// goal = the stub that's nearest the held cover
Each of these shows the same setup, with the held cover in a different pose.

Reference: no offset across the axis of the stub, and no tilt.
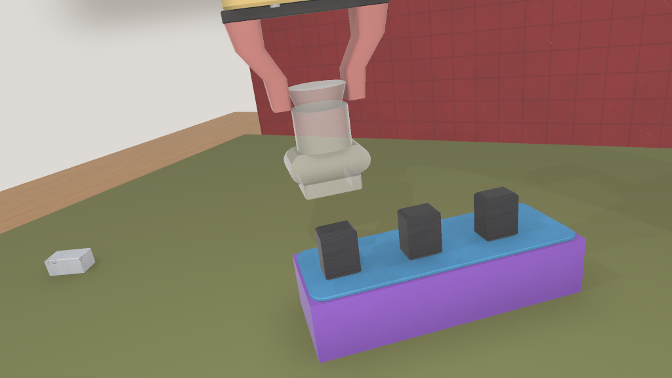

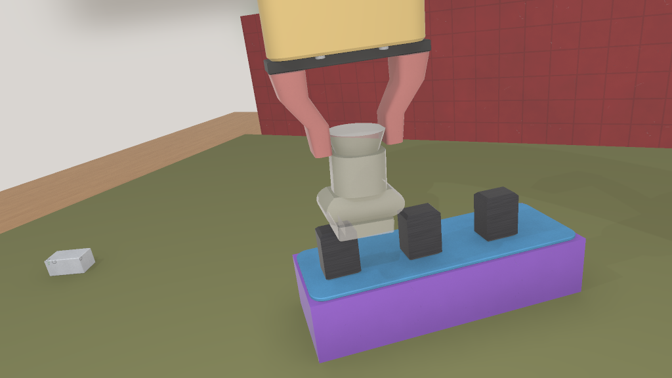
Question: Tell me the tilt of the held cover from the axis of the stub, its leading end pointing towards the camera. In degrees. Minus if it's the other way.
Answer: 1
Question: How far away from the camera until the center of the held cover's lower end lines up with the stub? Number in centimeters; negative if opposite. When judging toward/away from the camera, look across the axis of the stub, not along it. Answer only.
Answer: 0.70
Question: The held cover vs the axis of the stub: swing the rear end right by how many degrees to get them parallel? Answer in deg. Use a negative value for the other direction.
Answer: -3
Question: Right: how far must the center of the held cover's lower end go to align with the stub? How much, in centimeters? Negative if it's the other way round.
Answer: -1.59
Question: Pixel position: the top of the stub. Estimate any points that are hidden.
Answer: [335, 227]
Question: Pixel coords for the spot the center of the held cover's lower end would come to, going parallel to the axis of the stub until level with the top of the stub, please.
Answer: [361, 229]
